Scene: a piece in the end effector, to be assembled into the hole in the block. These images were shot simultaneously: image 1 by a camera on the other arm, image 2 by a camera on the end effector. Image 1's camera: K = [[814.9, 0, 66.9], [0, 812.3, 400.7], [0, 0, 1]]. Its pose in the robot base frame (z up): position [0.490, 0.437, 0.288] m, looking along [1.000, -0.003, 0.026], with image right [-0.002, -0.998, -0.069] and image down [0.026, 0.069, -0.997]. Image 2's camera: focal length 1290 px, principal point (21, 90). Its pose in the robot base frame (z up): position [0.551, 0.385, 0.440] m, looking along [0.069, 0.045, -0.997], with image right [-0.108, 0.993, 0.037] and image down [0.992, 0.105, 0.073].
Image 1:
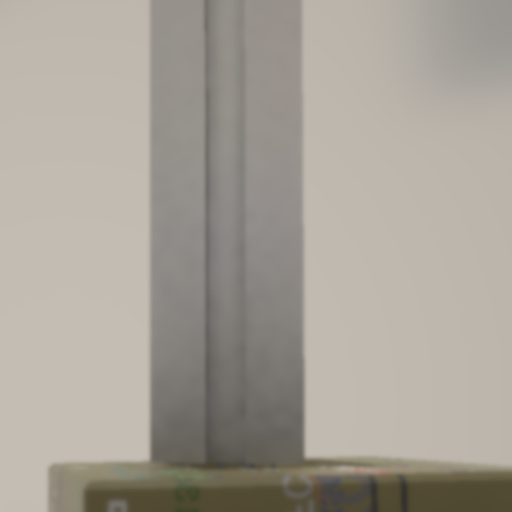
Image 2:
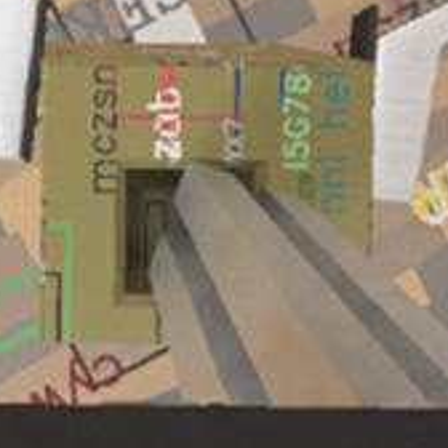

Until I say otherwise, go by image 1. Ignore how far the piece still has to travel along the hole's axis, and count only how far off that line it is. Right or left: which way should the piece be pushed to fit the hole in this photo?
It should be pushed to the right.
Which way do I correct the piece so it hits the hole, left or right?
right
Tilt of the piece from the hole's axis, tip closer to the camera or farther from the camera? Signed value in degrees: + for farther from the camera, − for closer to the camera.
-1
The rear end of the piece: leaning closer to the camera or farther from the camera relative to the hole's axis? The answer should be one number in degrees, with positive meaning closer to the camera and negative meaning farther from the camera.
-1
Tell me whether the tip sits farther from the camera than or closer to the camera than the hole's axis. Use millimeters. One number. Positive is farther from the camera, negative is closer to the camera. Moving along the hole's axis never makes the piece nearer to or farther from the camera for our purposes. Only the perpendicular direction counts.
-1
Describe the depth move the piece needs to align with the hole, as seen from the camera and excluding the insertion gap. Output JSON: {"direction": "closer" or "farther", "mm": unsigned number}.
{"direction": "farther", "mm": 1}
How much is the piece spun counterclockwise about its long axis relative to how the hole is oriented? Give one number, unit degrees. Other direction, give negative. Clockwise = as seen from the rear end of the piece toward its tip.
-19
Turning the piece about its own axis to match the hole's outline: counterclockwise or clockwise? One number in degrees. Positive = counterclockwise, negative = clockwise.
19
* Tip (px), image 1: (228, 461)
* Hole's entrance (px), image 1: (267, 463)
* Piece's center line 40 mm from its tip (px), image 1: (227, 95)
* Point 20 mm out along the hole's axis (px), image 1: (262, 279)
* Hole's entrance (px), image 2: (190, 234)
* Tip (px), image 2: (225, 235)
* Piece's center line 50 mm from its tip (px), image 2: (295, 346)
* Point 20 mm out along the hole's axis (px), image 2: (211, 268)
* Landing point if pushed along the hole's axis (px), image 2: (225, 234)
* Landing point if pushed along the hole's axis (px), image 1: (228, 464)
